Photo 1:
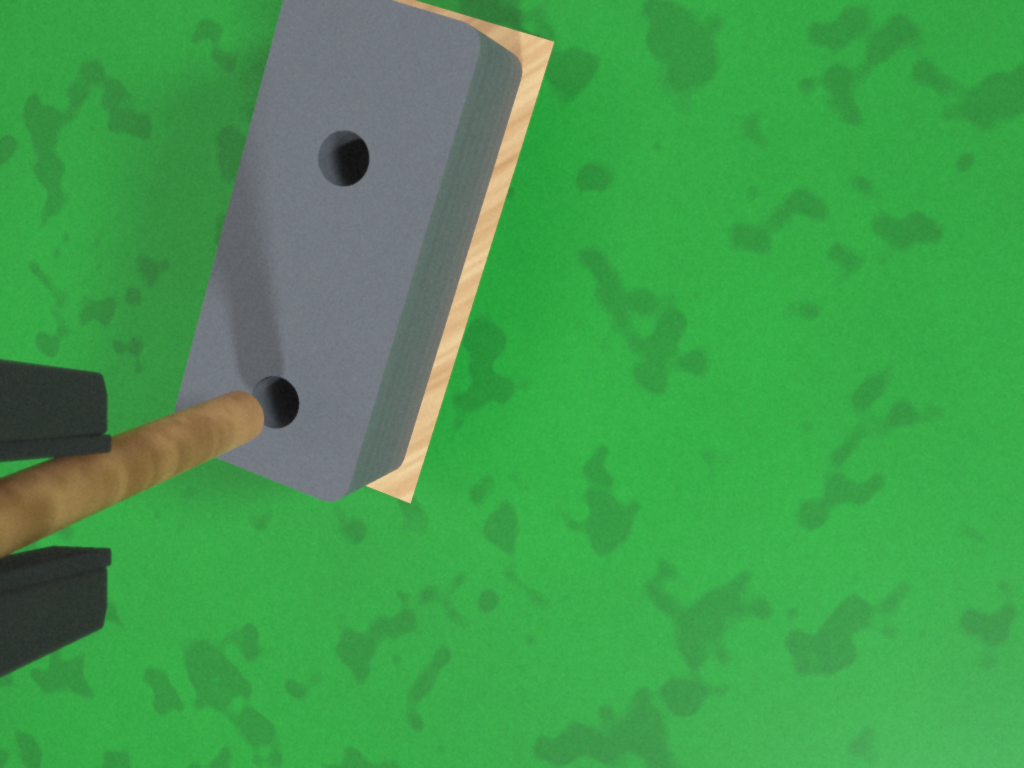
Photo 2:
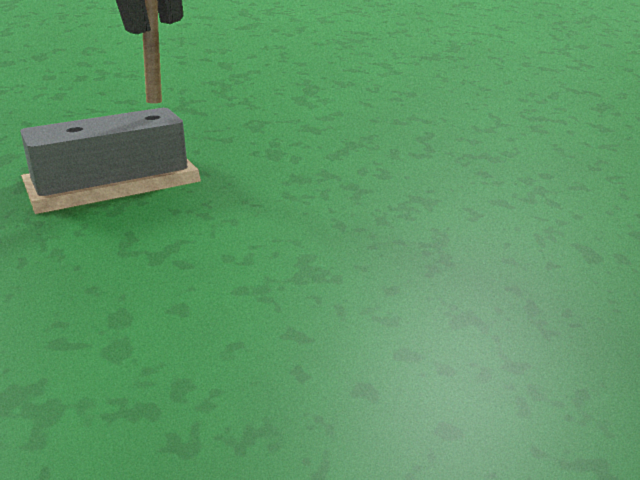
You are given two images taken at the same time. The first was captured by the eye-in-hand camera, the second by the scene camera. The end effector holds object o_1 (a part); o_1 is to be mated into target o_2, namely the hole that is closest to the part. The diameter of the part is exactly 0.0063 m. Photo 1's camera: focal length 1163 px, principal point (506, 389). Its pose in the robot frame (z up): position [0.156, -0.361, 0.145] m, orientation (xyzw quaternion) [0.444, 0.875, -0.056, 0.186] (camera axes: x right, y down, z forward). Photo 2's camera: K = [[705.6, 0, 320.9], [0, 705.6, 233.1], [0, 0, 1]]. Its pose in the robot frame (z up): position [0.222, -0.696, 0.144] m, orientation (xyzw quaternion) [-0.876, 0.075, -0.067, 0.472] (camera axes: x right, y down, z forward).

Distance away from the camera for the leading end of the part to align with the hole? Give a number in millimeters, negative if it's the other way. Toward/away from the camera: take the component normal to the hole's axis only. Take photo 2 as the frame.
0.6

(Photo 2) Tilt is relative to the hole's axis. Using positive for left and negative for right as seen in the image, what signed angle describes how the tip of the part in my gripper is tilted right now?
4°

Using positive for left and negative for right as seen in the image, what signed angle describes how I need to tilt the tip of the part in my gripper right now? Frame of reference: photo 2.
-4°

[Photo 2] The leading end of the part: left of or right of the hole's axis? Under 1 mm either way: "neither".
right

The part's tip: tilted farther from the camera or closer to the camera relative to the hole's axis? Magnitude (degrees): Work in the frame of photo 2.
1° closer

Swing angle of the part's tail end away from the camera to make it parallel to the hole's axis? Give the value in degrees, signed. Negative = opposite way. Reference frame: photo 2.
-1
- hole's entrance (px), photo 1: (274, 402)
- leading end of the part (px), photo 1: (240, 416)
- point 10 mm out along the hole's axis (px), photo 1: (236, 413)
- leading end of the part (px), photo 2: (154, 101)
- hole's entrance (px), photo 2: (152, 117)
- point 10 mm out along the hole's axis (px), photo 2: (149, 93)
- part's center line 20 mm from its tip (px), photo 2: (151, 51)
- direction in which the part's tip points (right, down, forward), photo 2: [-0.04, 0.91, 0.41]
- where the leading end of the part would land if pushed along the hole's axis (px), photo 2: (156, 117)
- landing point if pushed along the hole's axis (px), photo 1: (265, 409)
